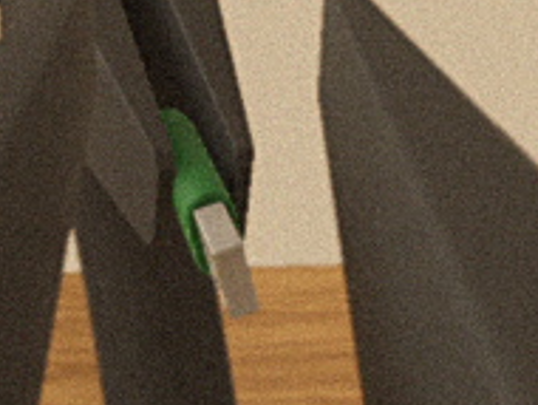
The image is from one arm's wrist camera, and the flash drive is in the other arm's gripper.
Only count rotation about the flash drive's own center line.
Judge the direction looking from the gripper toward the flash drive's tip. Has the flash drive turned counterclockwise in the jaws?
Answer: No
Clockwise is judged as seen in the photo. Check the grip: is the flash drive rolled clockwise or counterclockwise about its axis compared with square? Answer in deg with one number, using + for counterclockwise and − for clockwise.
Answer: 18
